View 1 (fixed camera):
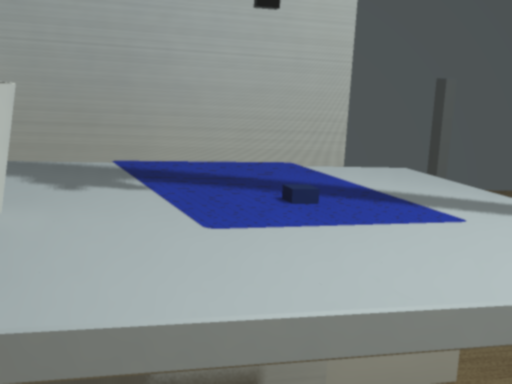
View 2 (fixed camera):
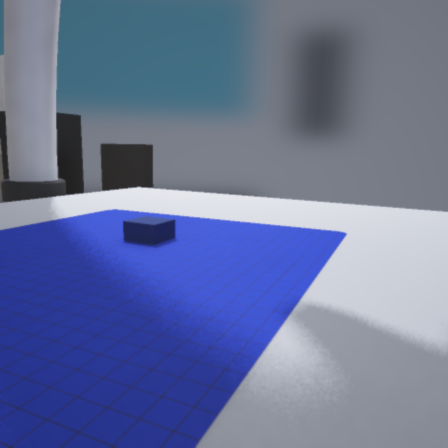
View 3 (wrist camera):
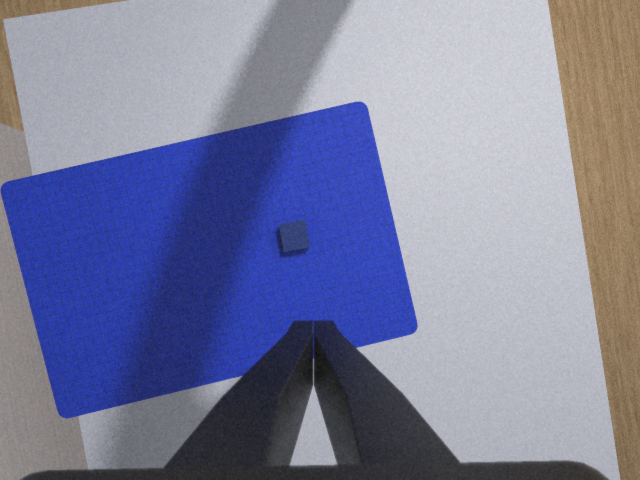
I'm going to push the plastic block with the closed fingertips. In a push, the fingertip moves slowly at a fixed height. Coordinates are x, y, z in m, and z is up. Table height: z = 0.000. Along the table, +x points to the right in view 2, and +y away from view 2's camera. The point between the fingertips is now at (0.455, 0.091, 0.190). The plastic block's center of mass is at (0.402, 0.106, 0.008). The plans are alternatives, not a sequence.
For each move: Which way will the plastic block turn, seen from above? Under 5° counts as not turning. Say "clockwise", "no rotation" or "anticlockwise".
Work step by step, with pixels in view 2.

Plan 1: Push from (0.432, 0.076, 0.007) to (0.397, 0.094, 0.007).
Center of mass: (149, 229)
Path: (183, 239) to (139, 233)
Looking along the push, its line passes 0.013 m left of the center of mass.
Pushing on the left turns it clockwise.
Answer: clockwise

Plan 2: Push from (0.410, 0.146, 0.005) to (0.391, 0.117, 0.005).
Center of mass: (149, 229)
Path: (166, 224) to (138, 230)
Looking along the push, its line passes 0.016 m right of the center of mass.
Pushing on the right turns it counterclockwise.
Answer: anticlockwise

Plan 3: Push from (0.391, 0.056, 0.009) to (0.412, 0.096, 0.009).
Center of mass: (149, 229)
Path: (119, 241) to (159, 230)
Looking along the push, its line passes 0.013 m right of the center of mass.
Pushing on the right turns it counterclockwise.
Answer: anticlockwise

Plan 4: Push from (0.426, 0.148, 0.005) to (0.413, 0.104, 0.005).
Center of mass: (149, 229)
Path: (184, 223) to (163, 233)
Looking along the push, its line passes 0.011 m left of the center of mass.
Pushing on the left turns it clockwise.
Answer: clockwise

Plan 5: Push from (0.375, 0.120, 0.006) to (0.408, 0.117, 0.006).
Center of mass: (149, 229)
Path: (119, 228) to (158, 229)
Looking along the push, its line passes 0.011 m left of the center of mass.
Pushing on the left turns it clockwise.
Answer: clockwise

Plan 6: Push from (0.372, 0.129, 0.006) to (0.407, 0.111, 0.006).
Center of mass: (149, 229)
Path: (118, 226) to (156, 231)
Looking along the push, its line passes 0.006 m left of the center of mass.
Pushing on the left turns it clockwise.
Answer: clockwise
